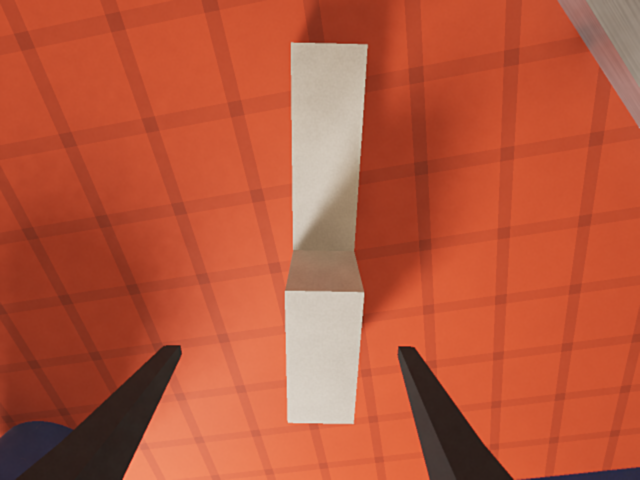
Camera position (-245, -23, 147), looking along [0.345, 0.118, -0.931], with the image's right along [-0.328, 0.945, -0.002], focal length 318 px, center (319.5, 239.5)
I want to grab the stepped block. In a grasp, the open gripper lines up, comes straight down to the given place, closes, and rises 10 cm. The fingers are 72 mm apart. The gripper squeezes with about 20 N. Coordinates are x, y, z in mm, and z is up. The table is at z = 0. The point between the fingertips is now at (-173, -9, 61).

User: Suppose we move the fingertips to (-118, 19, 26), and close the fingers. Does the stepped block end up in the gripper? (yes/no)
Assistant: no
